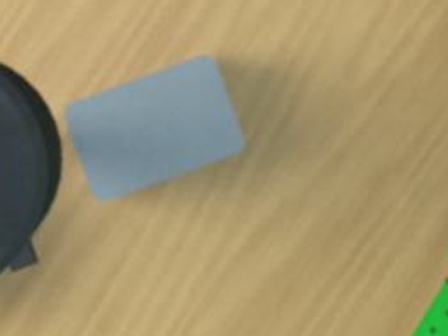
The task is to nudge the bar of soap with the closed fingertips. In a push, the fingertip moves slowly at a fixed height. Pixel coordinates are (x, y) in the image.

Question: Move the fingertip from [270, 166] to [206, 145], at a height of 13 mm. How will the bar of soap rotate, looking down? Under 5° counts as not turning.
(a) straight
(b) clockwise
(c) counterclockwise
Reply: c
